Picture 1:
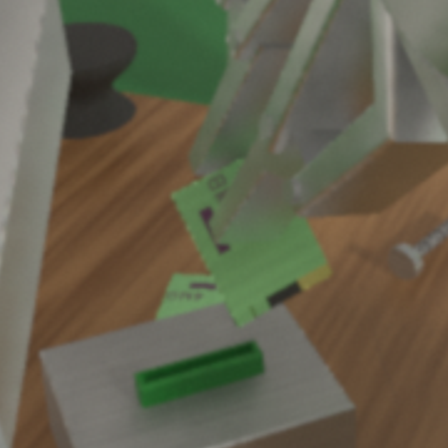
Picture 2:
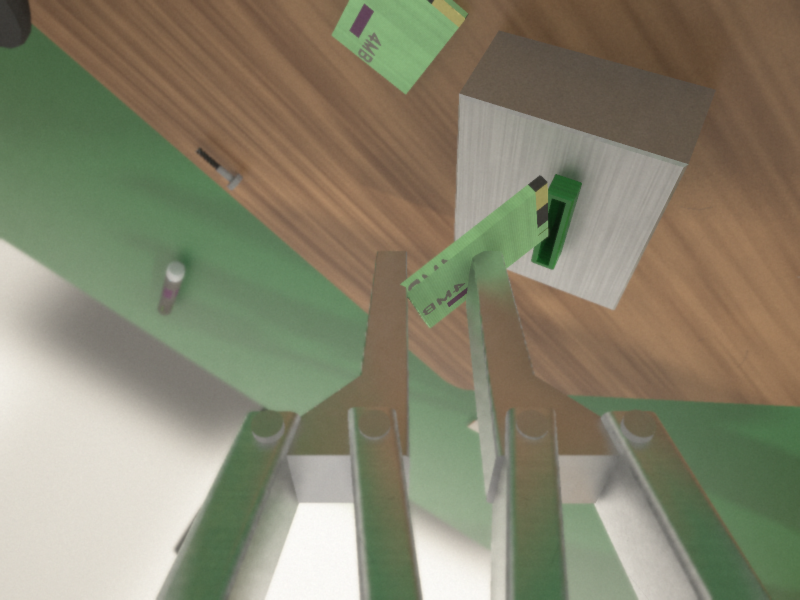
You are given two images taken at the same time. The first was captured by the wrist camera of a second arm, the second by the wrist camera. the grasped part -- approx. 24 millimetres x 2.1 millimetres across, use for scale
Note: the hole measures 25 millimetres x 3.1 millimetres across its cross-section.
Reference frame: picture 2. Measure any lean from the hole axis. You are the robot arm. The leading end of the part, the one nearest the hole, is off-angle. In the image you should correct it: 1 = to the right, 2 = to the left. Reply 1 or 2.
2
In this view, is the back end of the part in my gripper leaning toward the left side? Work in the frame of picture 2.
Yes
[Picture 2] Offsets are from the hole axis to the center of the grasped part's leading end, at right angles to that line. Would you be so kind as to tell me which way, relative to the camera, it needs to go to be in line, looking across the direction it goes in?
Away from the camera
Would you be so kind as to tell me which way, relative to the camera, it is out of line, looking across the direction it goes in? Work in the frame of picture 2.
Toward the camera
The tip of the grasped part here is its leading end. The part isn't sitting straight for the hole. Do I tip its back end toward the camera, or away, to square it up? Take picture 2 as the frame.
Toward
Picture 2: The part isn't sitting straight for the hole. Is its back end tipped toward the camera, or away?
Away
